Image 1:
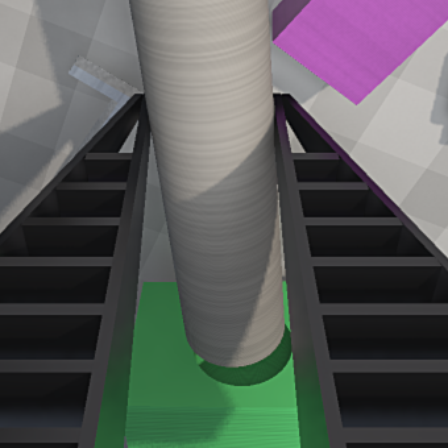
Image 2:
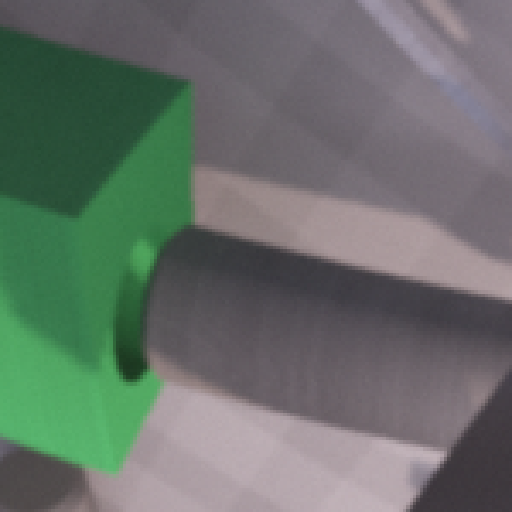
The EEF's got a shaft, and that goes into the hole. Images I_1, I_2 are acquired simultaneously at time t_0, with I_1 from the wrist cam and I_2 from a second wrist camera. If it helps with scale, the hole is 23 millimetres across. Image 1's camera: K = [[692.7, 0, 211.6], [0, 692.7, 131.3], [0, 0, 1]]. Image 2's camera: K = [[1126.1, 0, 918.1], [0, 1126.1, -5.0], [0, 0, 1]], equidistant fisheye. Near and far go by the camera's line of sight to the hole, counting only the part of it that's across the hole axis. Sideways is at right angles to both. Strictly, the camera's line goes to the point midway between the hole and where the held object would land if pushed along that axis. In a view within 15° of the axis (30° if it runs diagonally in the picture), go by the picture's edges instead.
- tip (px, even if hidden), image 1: (235, 331)
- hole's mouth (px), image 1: (242, 343)
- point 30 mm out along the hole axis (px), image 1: (235, 246)
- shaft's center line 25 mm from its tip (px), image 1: (226, 251)
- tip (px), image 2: (166, 299)
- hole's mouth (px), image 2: (145, 305)
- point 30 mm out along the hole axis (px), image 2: (339, 359)
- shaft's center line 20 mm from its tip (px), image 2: (294, 333)
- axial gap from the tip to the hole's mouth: 3 mm
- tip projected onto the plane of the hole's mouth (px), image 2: (146, 293)
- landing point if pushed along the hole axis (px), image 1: (236, 340)

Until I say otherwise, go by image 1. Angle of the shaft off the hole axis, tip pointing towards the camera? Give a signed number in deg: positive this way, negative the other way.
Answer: 0

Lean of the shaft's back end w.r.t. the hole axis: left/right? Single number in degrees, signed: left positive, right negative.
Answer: 1

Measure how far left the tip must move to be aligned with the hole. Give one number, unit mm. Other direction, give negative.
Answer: -1

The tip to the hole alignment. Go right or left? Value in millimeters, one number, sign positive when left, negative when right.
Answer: -1

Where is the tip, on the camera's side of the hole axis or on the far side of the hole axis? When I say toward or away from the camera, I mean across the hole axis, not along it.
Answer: far side

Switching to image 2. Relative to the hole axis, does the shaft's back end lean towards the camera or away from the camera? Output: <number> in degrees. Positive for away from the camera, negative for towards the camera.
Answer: -1

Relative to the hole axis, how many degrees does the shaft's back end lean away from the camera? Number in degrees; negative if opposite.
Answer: -1
